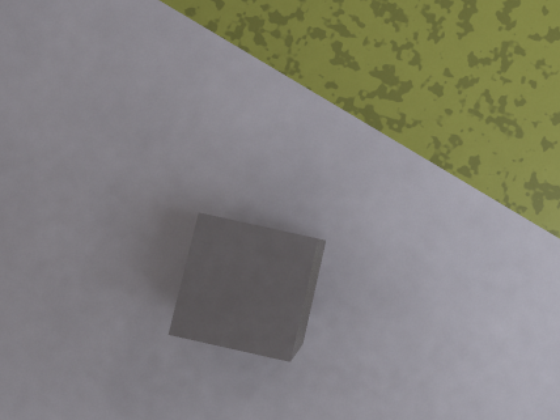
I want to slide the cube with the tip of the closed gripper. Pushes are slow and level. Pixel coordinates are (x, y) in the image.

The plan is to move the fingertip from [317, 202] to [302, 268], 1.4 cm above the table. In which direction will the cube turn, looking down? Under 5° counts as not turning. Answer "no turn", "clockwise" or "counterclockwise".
clockwise
